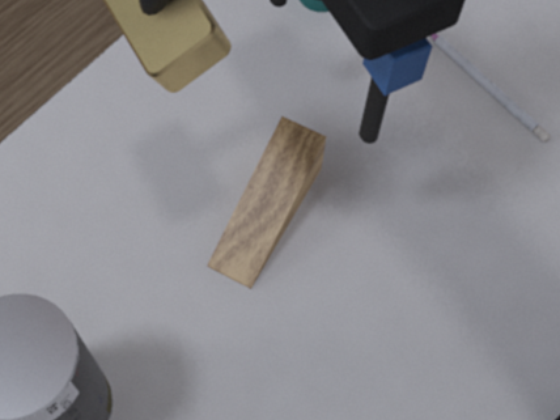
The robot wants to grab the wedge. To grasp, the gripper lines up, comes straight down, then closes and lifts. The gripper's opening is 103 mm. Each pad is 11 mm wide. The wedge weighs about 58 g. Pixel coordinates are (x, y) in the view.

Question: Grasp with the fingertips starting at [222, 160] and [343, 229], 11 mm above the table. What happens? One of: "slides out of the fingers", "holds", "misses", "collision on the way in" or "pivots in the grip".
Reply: holds
